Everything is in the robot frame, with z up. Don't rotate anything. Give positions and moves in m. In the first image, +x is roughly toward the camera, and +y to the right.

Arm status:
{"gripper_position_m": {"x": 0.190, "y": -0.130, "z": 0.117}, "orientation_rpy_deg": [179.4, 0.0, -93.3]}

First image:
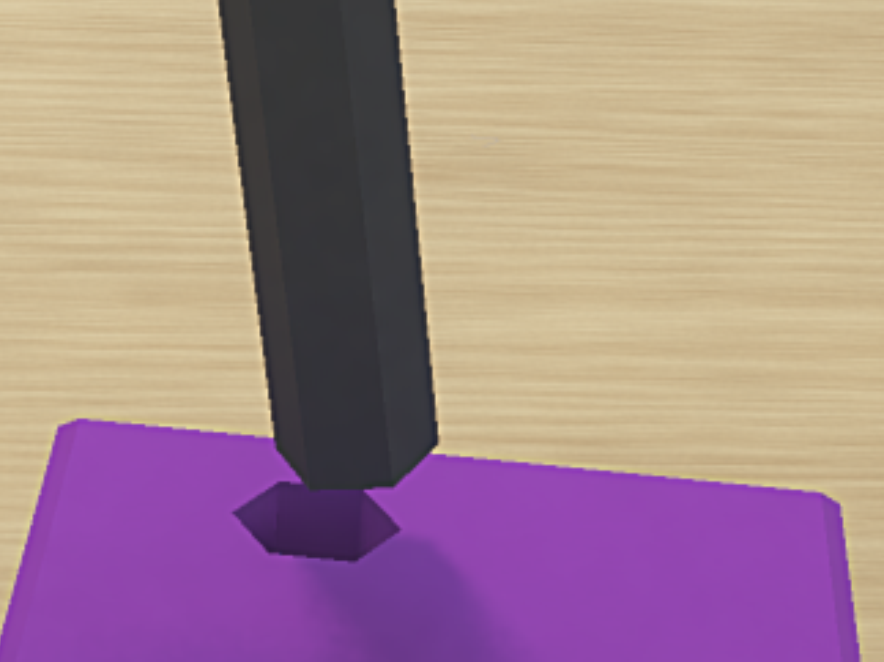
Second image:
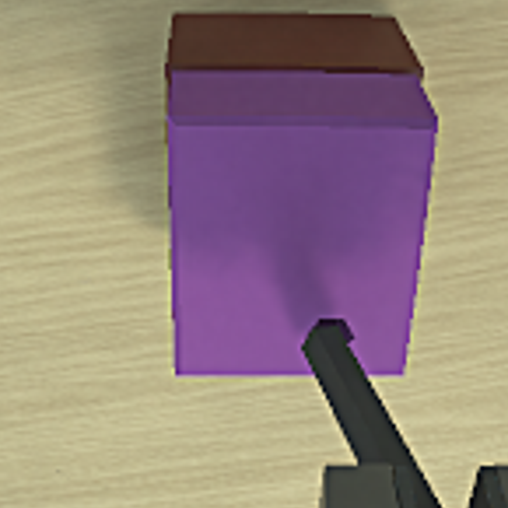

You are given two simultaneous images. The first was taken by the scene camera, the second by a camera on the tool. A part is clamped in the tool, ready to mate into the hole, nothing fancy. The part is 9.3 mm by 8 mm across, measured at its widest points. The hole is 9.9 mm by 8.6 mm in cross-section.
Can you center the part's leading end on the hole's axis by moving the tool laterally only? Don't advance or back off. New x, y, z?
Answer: {"x": 0.187, "y": -0.132, "z": 0.117}
